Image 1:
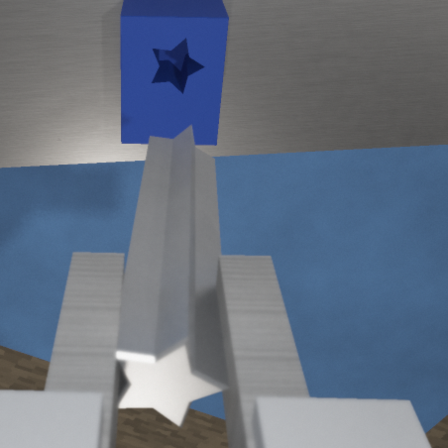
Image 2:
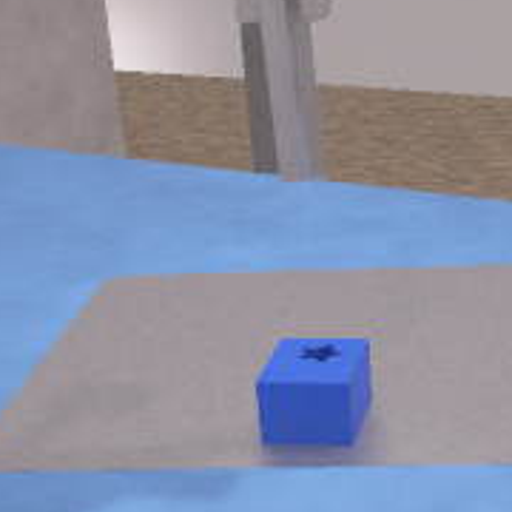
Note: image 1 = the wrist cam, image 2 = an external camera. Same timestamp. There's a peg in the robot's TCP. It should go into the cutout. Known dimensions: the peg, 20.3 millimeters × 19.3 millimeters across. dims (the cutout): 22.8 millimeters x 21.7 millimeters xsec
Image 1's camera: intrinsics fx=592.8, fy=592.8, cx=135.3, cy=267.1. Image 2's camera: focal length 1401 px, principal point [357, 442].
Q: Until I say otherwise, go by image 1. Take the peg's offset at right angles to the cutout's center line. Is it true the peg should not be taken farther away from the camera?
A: Yes
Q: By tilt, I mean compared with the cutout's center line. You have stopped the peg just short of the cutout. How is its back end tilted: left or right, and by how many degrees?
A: Left, 3°
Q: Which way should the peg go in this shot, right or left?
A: It should go right.
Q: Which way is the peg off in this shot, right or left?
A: It's off to the left.
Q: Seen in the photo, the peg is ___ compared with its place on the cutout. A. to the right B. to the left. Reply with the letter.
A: B
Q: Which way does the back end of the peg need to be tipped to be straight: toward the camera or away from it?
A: The back end needs to be tipped away from the camera.
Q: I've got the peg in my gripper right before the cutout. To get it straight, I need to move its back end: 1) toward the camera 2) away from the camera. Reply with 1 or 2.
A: 2
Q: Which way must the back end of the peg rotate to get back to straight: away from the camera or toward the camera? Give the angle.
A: Away from the camera, 3°
